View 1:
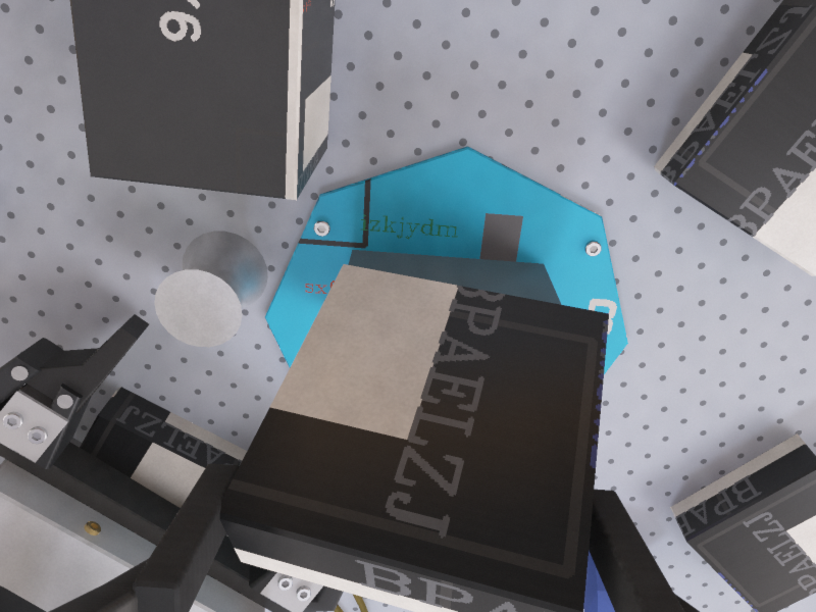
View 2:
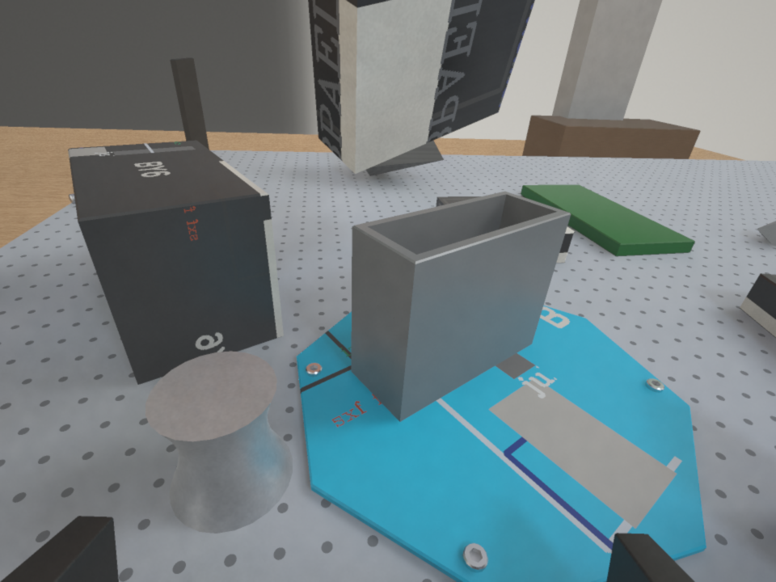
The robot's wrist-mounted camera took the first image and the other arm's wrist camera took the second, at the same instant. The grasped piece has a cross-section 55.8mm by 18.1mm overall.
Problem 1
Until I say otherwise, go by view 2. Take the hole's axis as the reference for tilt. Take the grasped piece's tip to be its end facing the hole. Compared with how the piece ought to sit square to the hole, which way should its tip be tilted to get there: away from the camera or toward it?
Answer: Toward it
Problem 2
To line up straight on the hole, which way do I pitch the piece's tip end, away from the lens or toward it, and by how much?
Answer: Toward the lens, 23.9°
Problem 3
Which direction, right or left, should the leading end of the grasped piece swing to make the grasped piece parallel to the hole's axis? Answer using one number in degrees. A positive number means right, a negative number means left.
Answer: +5.1
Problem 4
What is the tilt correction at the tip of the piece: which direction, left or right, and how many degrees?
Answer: Right, 5.1°
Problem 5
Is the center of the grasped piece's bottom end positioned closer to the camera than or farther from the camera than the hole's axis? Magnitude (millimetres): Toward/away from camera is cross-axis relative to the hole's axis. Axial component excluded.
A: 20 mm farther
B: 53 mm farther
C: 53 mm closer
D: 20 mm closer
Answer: A
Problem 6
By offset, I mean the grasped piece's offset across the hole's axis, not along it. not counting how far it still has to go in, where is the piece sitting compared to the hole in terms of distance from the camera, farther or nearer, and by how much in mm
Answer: farther, 20 mm
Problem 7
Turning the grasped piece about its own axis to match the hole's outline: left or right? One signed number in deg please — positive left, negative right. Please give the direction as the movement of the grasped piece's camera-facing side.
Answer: +1.7
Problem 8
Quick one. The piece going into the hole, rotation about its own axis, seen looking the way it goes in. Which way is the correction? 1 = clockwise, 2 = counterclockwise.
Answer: 1
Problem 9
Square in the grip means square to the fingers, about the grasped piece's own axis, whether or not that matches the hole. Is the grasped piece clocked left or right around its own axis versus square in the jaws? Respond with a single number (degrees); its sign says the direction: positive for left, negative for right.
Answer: -4.1
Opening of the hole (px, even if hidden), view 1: [450, 372]
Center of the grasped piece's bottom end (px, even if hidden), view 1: [469, 315]
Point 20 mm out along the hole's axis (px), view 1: [453, 418]
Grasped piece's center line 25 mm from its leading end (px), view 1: [442, 407]
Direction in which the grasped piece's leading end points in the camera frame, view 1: [0.27, -0.70, 0.66]
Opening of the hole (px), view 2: [470, 218]
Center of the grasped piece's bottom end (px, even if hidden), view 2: [413, 126]
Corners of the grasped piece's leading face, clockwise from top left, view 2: [322, 141], [459, 89], [494, 114], [355, 173]
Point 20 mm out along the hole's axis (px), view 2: [482, 144]
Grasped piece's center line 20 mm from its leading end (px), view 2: [423, 57]
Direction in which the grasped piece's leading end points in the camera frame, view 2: [-0.08, 0.57, 0.82]
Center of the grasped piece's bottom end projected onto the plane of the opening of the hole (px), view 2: [408, 191]
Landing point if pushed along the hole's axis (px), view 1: [463, 277]
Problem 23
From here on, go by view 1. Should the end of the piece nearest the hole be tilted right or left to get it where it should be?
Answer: left
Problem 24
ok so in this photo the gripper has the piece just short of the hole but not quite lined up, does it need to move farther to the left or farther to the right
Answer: farther to the left
